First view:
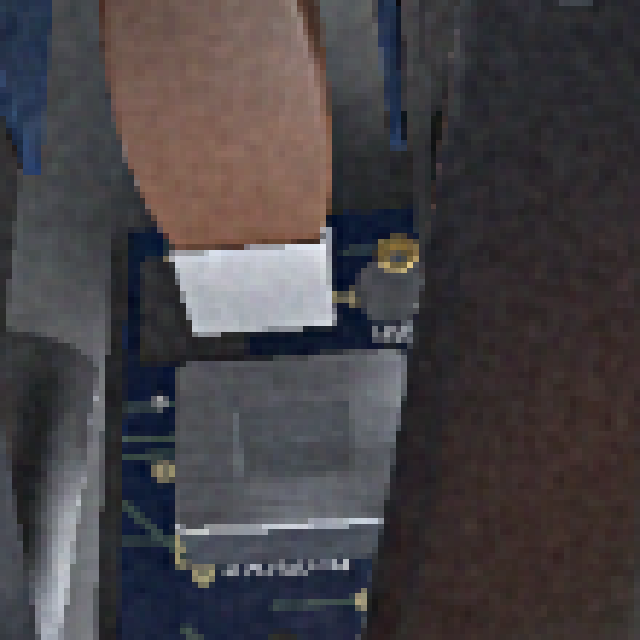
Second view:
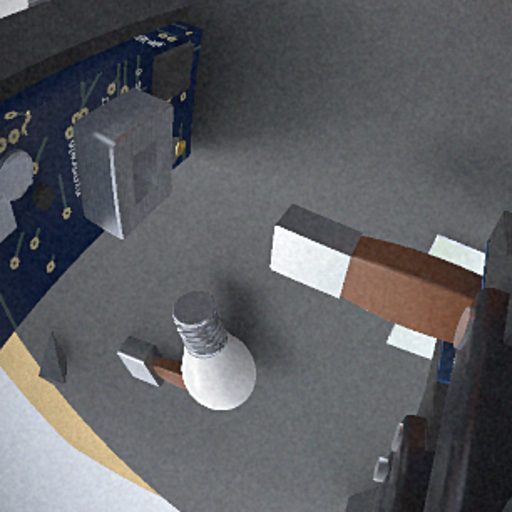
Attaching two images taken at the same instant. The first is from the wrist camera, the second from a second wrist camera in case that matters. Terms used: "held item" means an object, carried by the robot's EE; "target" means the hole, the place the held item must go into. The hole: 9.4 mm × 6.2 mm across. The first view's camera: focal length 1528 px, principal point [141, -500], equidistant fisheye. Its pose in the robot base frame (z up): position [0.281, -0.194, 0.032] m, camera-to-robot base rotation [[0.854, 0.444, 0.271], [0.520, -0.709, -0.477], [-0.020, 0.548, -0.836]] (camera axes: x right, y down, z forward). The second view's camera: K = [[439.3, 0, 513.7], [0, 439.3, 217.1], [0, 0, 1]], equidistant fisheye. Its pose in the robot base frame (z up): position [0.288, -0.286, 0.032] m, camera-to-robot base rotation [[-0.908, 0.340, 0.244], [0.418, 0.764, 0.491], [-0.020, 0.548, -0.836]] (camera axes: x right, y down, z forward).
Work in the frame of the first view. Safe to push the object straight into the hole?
Yes. It's lined up and straight, so push it straight in.
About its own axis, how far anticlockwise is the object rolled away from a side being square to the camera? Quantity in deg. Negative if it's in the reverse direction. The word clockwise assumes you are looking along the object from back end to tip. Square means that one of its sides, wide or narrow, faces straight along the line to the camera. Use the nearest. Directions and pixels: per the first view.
-8
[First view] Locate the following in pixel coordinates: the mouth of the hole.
[292, 438]
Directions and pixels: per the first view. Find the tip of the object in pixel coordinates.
[263, 293]
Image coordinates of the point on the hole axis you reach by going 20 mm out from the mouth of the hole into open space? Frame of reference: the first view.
[272, 338]
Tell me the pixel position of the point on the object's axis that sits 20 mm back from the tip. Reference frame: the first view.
[232, 136]
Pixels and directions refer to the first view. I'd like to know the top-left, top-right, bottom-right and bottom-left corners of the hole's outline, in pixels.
[233, 409], [349, 400], [353, 468], [233, 476]
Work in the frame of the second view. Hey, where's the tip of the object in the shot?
[280, 236]
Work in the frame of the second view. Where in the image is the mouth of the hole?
[145, 172]
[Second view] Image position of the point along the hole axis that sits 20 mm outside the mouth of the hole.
[240, 218]
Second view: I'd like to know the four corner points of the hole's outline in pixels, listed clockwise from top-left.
[132, 157], [156, 139], [157, 186], [136, 204]
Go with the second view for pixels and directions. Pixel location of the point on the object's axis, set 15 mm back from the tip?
[370, 273]
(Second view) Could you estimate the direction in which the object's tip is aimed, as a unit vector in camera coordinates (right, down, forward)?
[-0.90, -0.37, -0.22]
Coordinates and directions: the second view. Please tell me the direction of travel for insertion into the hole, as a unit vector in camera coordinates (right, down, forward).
[-0.90, -0.37, -0.22]
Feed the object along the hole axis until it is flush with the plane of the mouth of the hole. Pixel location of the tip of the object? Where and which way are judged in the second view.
[145, 172]
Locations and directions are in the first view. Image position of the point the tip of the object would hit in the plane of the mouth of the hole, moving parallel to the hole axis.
[292, 438]
